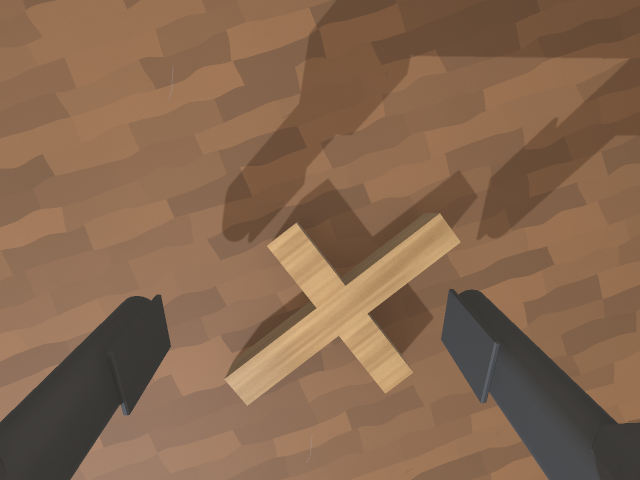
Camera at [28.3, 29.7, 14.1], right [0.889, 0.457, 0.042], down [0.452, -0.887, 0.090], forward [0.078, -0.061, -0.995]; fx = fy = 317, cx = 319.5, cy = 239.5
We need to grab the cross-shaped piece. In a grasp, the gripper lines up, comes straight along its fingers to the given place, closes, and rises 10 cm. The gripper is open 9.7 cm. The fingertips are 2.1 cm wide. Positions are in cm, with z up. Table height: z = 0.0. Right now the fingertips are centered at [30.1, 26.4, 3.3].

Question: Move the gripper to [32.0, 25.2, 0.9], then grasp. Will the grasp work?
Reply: Yes.
